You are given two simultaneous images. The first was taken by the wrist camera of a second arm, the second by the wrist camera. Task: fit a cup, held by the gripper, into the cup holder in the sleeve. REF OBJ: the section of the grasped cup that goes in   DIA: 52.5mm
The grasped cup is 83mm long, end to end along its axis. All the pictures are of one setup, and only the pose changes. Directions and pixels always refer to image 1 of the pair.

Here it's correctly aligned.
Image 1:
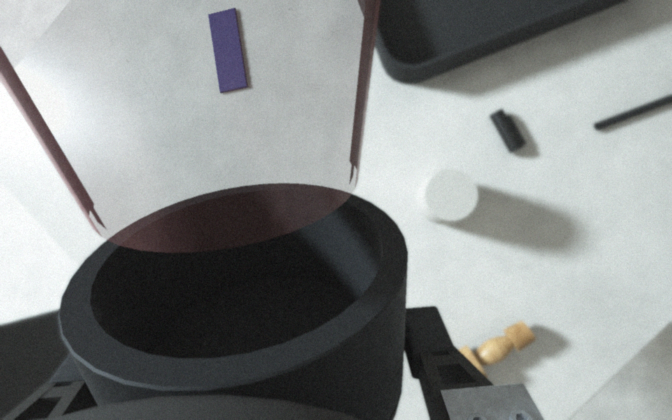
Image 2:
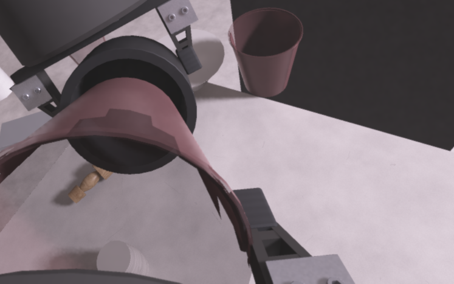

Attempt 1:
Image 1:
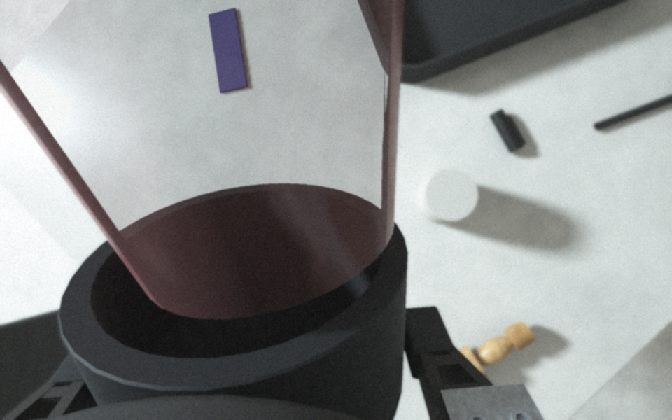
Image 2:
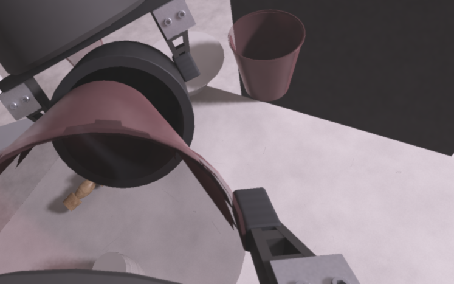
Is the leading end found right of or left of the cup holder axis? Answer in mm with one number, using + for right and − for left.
6.1
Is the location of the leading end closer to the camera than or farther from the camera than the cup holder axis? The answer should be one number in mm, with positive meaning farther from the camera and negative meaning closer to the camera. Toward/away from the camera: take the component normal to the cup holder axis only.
-4.6
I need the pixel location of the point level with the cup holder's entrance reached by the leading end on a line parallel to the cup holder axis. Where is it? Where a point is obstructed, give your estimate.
(274, 252)

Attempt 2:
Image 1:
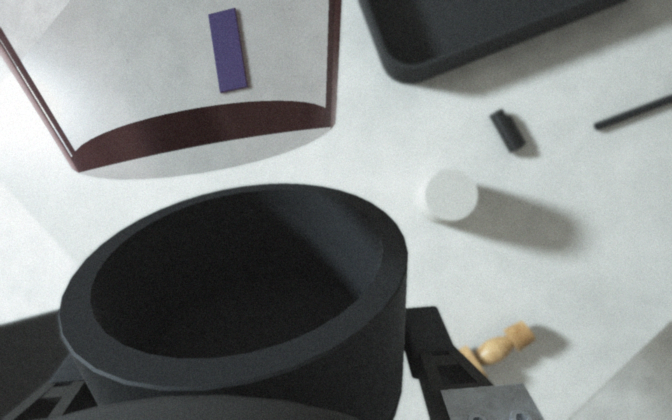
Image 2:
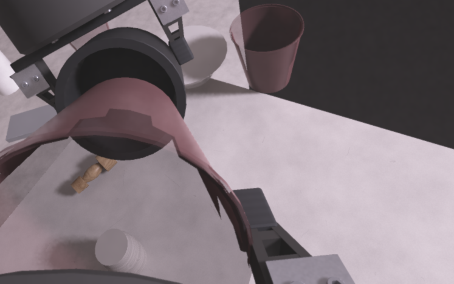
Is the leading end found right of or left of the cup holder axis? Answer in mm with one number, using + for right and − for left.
-1.9
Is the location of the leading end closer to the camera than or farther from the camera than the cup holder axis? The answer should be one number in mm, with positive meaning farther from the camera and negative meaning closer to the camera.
6.8
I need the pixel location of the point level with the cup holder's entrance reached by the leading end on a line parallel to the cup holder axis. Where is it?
(234, 234)
